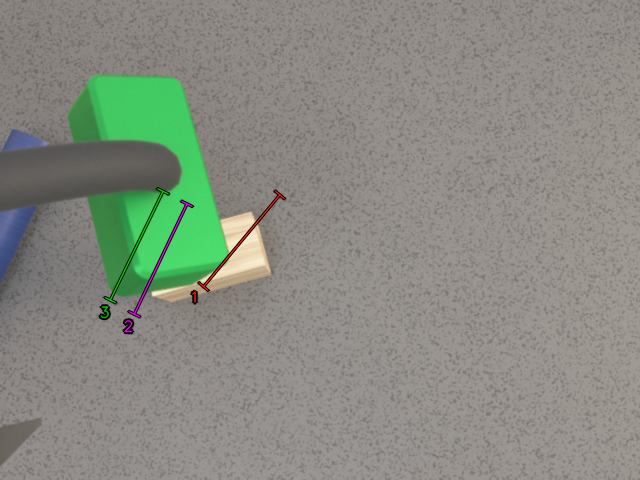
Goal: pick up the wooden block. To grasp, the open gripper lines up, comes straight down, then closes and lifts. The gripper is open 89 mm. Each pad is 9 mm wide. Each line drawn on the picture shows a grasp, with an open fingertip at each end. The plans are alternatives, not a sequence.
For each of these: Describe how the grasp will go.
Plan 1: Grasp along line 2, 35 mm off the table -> It slips out as the fingers close.
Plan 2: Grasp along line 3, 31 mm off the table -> The fingers miss it, and close on air.
